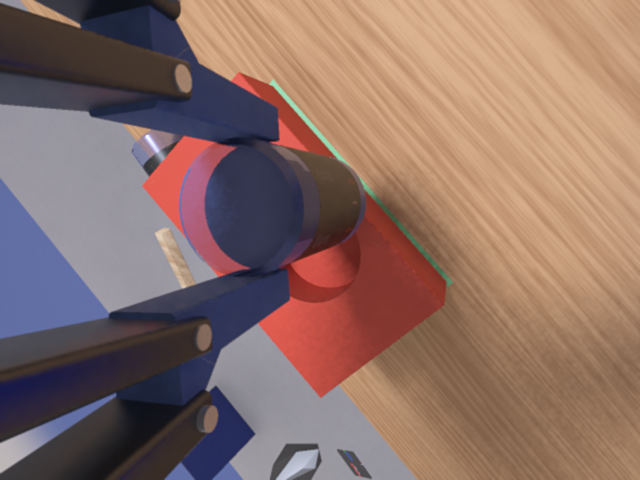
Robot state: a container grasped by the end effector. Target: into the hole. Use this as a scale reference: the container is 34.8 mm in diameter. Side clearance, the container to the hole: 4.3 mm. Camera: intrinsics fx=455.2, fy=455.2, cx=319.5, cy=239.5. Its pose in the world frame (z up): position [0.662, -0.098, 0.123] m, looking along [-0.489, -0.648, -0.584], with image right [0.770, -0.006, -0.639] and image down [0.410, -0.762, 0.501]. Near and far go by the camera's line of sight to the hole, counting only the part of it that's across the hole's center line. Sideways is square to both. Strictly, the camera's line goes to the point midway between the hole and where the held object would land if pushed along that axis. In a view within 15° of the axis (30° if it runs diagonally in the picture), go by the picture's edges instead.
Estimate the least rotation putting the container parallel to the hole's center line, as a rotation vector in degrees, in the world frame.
[2, 2, -2]
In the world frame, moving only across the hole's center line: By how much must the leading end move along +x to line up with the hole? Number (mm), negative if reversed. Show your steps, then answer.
Move toward the bottom of the picture ≈ 16.4 mm, along [0.69, -0.71, 0.16]
Move to the far side ≈ 18.2 mm, along [-0.66, -0.51, 0.55]
x: 16.4 × 0.69 + 18.2 × -0.66 = -0.7 mm
Answer: -0.7
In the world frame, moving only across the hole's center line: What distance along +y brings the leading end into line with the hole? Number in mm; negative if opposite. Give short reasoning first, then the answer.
Move toward the bottom of the picture ≈ 16.4 mm, along [0.69, -0.71, 0.16]
Move to the far side ≈ 18.2 mm, along [-0.66, -0.51, 0.55]
y: 16.4 × -0.71 + 18.2 × -0.51 = -20.9 mm
Answer: -20.9
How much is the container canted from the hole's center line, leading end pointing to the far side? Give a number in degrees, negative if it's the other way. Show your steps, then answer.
If it were straight, the container would be seen about 17° from end-on
It's seen about 18° from end-on
Its rear end leans 18 - 17 = 1° to the far side, so its leading end points to the near side
Answer: -1
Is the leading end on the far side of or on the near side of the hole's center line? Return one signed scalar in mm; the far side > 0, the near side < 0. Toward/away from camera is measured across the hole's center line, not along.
-18.2
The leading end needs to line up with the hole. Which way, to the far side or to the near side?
far side
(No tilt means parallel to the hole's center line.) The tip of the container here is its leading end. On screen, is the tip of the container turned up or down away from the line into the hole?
down
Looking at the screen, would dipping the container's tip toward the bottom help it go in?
No
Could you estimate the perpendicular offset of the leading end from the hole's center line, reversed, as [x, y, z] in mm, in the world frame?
[-0.6, -20.9, 12.8]
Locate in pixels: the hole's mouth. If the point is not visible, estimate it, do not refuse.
(310, 253)
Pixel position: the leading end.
(323, 202)
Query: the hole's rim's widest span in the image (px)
102 px
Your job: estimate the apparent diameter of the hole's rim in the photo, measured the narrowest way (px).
95 px
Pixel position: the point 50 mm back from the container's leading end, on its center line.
(268, 206)
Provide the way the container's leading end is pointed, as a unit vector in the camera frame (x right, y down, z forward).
[0.32, -0.10, 0.94]
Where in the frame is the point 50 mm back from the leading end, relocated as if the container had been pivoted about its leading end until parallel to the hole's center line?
(274, 217)
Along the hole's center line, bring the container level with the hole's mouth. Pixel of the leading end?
(330, 200)
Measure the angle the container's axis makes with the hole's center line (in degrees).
4 degrees
